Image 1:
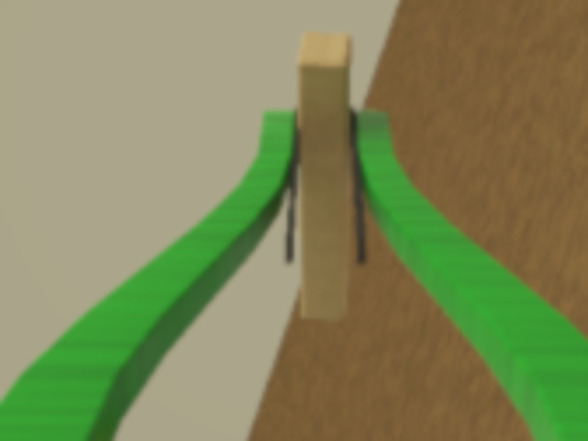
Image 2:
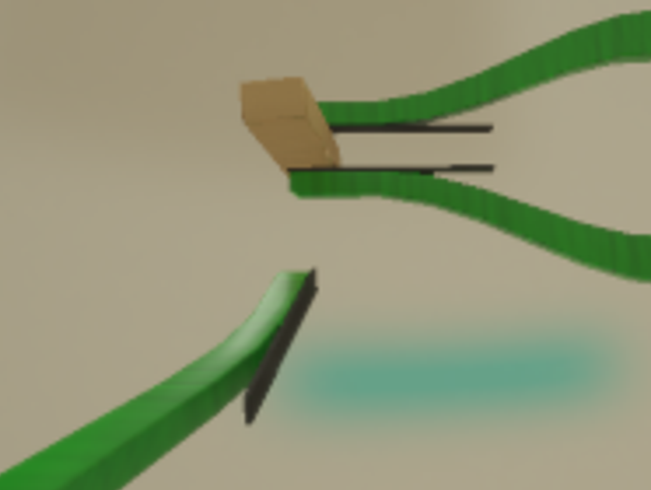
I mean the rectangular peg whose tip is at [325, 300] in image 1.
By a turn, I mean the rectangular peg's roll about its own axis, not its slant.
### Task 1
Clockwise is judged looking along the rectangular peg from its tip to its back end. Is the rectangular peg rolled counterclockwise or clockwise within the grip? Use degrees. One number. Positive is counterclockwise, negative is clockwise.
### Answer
4
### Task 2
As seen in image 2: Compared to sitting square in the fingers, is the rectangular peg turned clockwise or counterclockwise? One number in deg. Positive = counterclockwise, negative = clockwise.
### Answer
4
